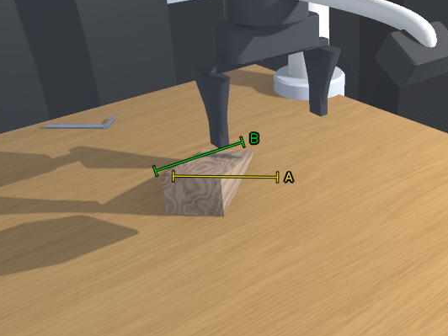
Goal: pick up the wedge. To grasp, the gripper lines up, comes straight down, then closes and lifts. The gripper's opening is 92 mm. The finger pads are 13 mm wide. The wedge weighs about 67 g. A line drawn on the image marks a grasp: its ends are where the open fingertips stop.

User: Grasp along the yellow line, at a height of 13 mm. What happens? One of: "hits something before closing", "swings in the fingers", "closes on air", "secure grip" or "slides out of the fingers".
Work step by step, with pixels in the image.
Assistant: Open fingertips: [173, 176] and [277, 177]
Way in: clear.
The fingers overlap it by 13 mm from their tips.
Width at the pads: 48 mm
Once gripped, the pads press on it head-on.
Weight: about 67 g
Center of mass: [207, 177], 1 mm horizontally from the middle of where it's gripped
The pads can hold that.
Answer: secure grip
